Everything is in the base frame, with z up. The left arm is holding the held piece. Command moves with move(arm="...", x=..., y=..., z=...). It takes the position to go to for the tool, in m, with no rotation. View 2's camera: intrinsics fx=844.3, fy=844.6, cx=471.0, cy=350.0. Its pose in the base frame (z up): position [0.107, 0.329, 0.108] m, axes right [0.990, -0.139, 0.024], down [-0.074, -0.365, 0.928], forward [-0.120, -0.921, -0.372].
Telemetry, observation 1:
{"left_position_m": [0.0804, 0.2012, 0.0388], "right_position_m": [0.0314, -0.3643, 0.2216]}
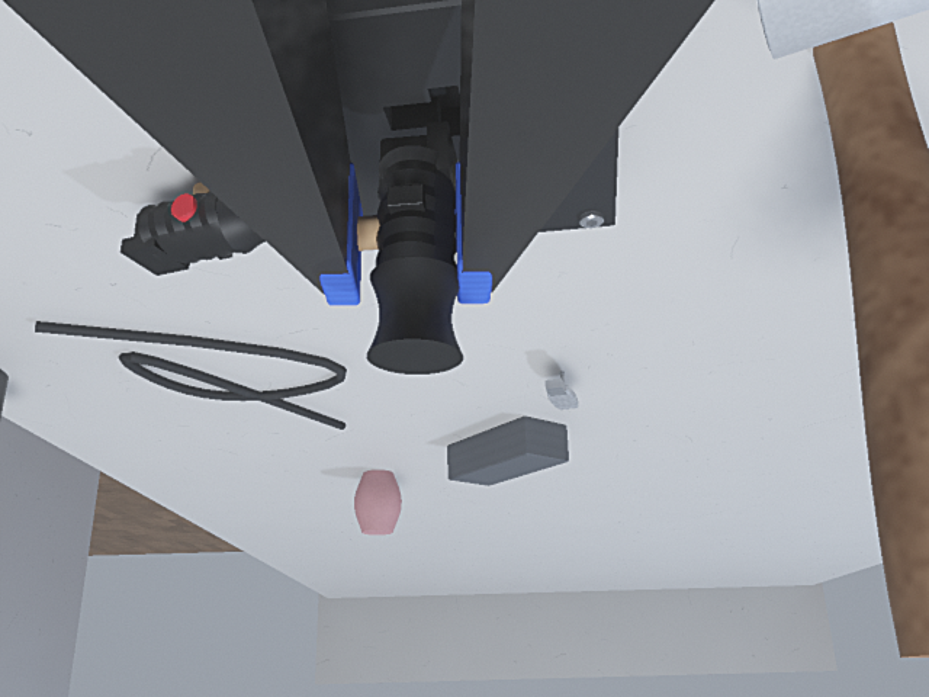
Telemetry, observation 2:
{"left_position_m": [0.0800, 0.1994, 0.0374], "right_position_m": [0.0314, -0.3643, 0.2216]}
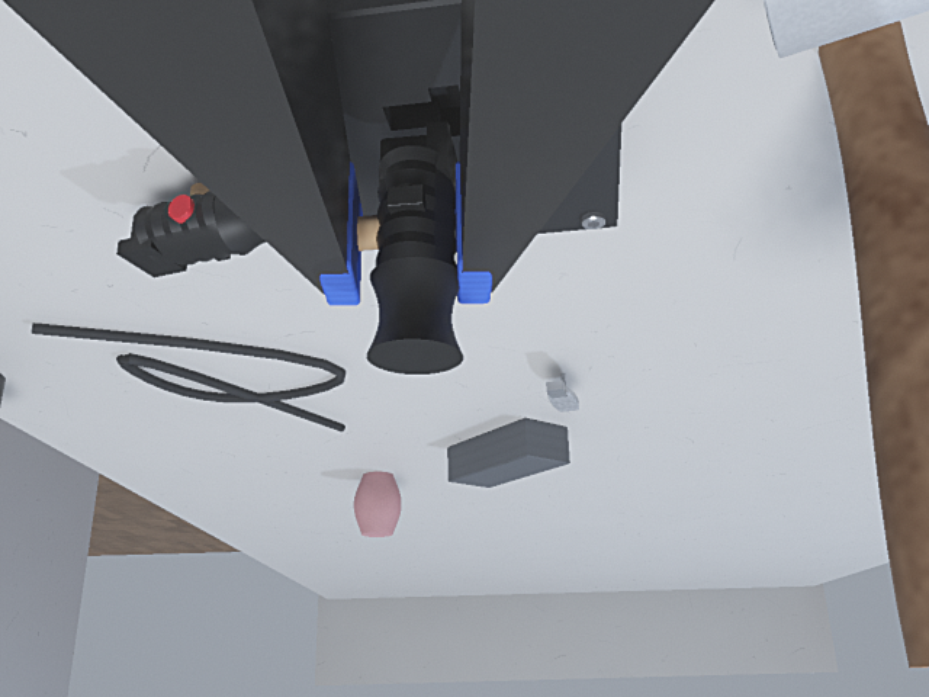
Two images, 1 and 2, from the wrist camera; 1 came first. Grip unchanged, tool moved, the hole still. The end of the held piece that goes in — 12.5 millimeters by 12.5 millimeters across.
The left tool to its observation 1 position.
move(arm="left", x=0.0804, y=0.2012, z=0.0388)

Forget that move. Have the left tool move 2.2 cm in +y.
move(arm="left", x=0.0800, y=0.2214, z=0.0374)
